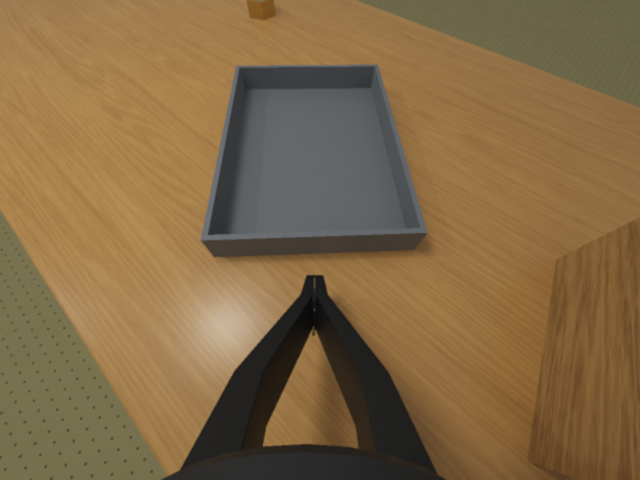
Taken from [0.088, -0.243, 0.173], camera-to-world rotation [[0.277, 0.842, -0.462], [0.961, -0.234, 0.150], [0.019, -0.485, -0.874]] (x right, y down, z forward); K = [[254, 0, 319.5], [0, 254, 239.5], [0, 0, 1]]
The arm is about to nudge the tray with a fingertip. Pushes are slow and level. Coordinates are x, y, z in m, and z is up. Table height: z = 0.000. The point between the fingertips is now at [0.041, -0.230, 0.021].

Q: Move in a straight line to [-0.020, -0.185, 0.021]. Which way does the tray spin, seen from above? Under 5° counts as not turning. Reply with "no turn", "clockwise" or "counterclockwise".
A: counterclockwise

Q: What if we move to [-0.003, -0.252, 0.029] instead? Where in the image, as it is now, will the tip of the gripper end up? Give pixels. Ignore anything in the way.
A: [265, 231]

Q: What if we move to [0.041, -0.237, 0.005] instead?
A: [304, 301]

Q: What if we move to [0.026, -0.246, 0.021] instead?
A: [284, 273]

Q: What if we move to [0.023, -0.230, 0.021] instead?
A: [307, 264]
